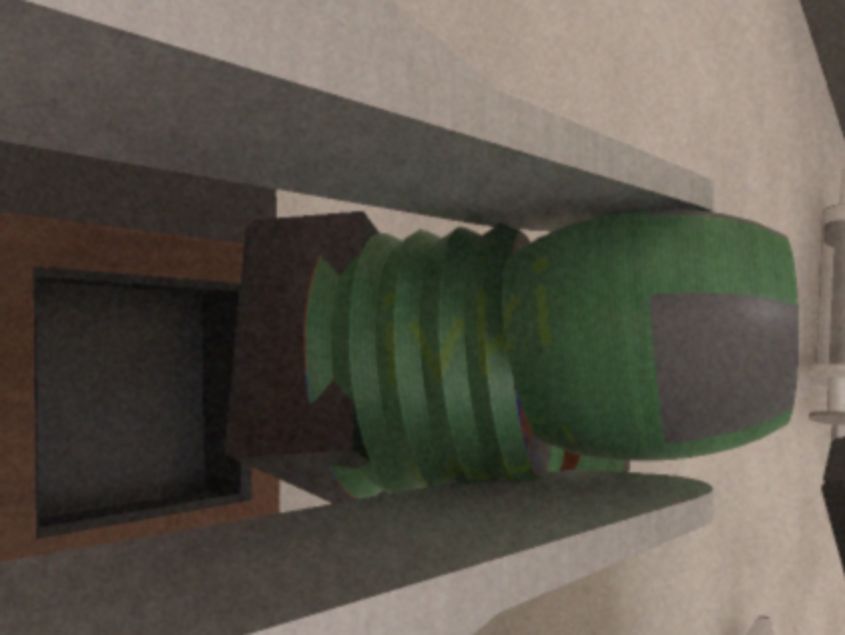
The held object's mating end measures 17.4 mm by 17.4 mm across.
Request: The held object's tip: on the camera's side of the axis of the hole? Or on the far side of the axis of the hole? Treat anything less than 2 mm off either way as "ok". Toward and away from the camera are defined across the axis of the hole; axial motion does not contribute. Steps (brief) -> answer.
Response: Tip at (286, 373), hole at (155, 396)
Gap along the axis ≈ 18.5 mm
Pushed straight in, it lands at (122, 374)
Its miss has a component of 33.7 px towards the camera
Scale that way ≈ 10.4 px/mm
Offset = 33.7 / 10.4 = 3.2 mm
Answer: camera's side
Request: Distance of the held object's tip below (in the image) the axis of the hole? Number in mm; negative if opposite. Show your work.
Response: Tip at (286, 373), hole at (155, 396)
Gap along the axis ≈ 18.5 mm
Pushed straight in, it lands at (122, 374)
Its miss has a component of 22.0 px up in the image
Scale that way ≈ 11.57 px/mm
Offset = 22.0 / 11.57 = 1.9 mm
Answer: -1.9
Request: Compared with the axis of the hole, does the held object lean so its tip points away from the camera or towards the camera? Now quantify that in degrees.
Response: 22° towards
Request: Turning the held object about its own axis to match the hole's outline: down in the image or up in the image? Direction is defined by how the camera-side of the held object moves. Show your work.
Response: Across its tip, its midline runs from (278, 479) to (293, 275)
Matched to the hole, that would run from (293, 480) to (279, 266)
So it's rolled about 18° up in the image
Answer: down
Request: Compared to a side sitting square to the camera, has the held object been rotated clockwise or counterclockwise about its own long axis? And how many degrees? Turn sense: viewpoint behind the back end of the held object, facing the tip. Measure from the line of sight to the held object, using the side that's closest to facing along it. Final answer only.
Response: 20° clockwise
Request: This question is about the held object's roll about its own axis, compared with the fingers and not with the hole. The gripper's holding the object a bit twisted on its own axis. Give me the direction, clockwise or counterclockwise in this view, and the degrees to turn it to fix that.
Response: Counterclockwise, 19°
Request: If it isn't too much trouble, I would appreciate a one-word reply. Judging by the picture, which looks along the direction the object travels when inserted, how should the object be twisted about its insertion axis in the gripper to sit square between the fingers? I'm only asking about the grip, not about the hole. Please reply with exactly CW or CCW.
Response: CCW
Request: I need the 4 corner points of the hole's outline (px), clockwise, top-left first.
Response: (42, 275), (244, 290), (246, 493), (45, 528)
